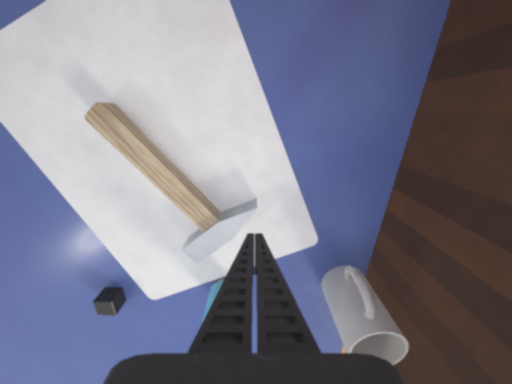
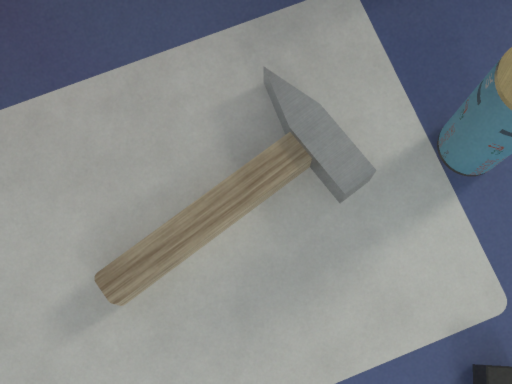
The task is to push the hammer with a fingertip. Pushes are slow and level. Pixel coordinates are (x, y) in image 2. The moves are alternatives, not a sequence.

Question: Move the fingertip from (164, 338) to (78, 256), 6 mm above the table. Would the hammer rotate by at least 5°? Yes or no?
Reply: Yes

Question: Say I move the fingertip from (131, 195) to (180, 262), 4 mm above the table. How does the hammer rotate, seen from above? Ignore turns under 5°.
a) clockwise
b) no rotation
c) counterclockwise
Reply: c

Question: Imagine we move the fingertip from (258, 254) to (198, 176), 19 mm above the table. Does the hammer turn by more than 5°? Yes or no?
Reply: Yes

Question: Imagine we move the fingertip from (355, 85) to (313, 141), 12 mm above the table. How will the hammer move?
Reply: It slides along with almost no turn.

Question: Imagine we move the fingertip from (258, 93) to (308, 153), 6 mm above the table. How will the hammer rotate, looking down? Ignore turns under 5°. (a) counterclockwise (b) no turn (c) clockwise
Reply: b

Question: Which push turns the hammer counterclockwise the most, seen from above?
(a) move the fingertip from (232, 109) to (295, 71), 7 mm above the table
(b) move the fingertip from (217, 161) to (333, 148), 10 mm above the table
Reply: (b)

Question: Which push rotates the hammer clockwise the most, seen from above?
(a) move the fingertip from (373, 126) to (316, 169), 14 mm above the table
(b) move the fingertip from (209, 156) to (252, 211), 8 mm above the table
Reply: (a)
